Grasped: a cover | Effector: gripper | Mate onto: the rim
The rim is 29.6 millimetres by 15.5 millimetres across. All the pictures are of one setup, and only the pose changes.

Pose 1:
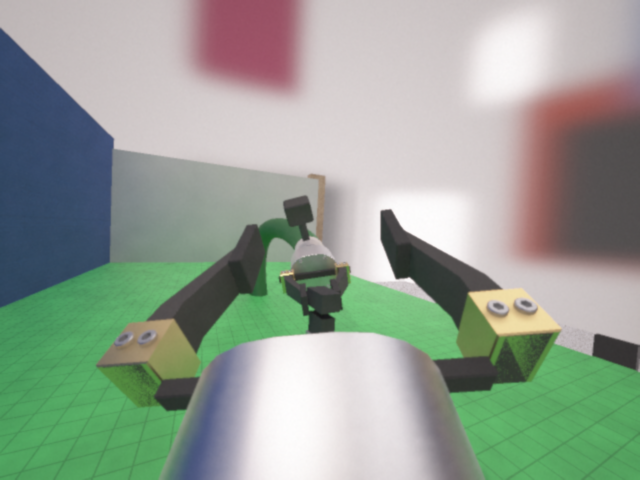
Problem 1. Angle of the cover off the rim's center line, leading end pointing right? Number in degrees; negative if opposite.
0.2

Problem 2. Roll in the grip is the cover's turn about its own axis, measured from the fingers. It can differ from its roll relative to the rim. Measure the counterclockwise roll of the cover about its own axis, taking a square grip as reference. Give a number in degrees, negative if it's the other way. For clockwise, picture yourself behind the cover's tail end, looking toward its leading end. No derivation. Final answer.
23.1

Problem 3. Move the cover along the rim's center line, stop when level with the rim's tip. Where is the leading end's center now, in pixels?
[322, 314]

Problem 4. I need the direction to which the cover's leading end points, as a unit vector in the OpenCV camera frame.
[-0.05, 1.00, 0.04]

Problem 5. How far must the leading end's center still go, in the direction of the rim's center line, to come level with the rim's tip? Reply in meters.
0.007 m

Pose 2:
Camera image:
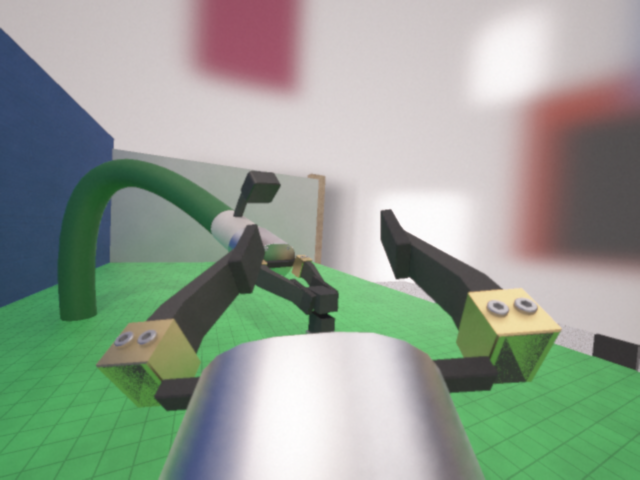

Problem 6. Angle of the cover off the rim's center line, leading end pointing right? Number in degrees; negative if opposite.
0.5

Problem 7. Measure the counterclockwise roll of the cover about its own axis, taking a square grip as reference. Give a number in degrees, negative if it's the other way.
-18.7

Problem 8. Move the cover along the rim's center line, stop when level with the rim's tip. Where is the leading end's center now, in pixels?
[320, 313]

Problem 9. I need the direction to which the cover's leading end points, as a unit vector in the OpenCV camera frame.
[-0.05, 1.00, 0.04]

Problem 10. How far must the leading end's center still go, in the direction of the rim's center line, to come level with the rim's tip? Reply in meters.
0.006 m

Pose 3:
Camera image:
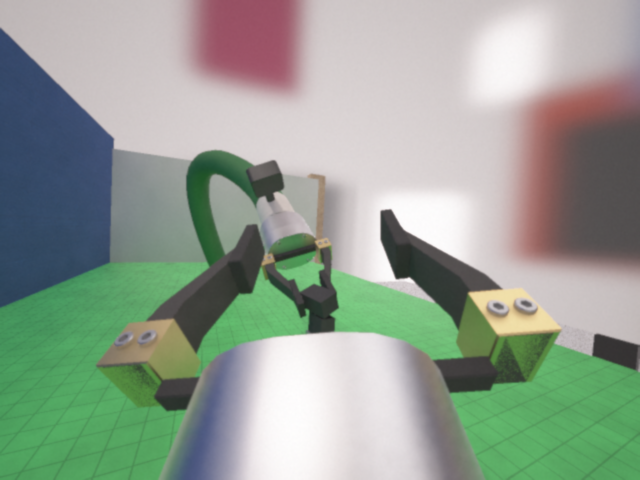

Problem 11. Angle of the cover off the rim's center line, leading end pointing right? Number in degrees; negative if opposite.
13.0

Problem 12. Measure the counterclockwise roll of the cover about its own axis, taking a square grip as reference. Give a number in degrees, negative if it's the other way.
23.2

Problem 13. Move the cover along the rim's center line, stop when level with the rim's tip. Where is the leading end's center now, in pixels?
[320, 313]

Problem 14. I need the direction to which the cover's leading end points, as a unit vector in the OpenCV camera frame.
[0.18, 0.93, 0.32]

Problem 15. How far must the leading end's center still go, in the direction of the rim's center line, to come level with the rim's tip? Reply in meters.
0.006 m
